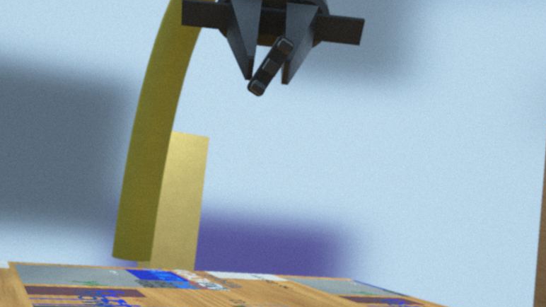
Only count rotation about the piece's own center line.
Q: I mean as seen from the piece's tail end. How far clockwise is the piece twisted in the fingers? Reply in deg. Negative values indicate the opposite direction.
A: -27
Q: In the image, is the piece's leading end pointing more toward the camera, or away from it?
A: Toward
